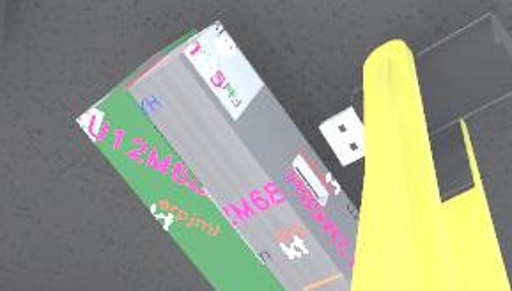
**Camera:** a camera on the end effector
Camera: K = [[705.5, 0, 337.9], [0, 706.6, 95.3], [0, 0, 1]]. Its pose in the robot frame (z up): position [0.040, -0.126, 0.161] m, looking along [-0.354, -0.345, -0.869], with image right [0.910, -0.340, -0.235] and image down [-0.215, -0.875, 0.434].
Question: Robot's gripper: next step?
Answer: Roll the grasped plug 10.3° anticlockwise, as seen from its tail end. Shift the grasped plug 6 mm toward the bottom of the picture and 12 mm nearer to the camera. Then slide it straight in.
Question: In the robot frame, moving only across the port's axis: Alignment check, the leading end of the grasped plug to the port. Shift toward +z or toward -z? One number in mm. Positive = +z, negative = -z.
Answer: 13
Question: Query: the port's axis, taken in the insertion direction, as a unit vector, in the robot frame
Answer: [-0.97, -0.25, 0.00]
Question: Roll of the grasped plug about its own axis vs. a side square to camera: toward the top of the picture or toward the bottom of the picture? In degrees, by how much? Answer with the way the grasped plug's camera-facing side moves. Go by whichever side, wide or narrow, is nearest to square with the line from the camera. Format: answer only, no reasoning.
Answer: Down, 8.3°
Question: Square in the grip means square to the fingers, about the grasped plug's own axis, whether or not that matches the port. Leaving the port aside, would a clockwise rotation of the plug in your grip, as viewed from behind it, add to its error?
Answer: Yes
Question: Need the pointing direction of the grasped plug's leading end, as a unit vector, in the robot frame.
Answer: [-0.96, -0.28, -0.01]
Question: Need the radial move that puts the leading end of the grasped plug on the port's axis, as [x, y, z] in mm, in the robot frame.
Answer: [0.2, -0.9, 13.4]
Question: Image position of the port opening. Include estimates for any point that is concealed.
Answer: (310, 180)
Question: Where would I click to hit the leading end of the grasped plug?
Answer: (333, 143)
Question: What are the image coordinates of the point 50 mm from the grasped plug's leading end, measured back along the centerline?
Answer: (506, 50)
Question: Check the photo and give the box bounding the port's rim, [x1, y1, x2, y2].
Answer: [293, 155, 327, 205]
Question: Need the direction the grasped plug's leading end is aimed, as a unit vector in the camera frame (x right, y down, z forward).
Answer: [-0.78, 0.45, 0.44]
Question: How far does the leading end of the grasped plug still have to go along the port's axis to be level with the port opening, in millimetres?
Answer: 3 mm
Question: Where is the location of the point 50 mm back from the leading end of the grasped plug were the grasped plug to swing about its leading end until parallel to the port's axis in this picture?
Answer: (510, 55)
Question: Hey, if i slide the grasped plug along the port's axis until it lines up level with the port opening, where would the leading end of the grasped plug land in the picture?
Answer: (322, 149)
